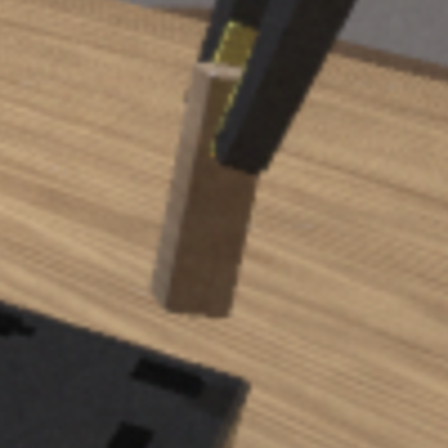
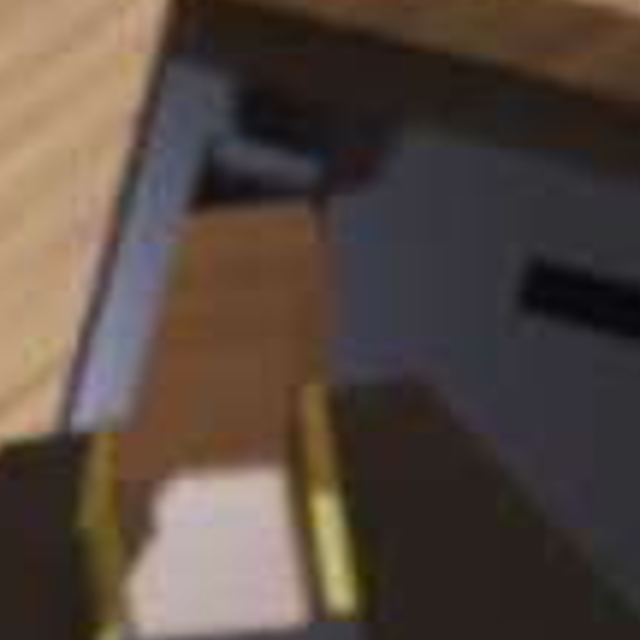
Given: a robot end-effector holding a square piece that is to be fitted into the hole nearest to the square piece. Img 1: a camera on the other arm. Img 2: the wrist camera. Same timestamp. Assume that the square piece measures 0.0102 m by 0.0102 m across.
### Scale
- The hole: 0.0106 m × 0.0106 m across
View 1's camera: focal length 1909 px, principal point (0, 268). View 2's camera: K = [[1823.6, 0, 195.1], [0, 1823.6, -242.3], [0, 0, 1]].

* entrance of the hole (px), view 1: (168, 376)
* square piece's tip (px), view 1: (188, 306)
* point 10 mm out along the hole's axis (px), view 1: (185, 316)
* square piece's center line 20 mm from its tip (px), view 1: (214, 175)
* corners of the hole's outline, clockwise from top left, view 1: (141, 355), (207, 377), (196, 399), (127, 376)
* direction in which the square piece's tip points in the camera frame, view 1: [-0.17, 0.95, 0.25]
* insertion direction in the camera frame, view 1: [-0.23, 0.92, 0.32]
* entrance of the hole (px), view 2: (255, 212)
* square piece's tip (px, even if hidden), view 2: (256, 268)
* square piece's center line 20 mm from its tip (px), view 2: (232, 409)
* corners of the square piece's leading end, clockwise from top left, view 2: (185, 217), (307, 203), (326, 319), (205, 331)
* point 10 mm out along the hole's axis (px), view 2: (254, 259)
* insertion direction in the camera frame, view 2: [0.04, -0.12, 0.99]
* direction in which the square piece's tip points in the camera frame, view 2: [0.11, -0.18, 0.98]
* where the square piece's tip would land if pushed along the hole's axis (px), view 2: (257, 211)
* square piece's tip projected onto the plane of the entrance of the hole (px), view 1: (168, 377)
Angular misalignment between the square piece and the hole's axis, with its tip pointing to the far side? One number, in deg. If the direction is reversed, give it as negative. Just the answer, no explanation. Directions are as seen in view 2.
-4
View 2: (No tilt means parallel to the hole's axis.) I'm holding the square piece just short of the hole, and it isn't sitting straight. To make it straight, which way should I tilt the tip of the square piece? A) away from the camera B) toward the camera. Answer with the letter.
A
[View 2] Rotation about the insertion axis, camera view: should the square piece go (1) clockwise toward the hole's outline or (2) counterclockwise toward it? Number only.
1
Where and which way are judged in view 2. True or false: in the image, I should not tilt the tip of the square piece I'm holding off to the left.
False
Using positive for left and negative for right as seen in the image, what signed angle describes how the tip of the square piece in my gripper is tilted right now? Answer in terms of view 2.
-4°
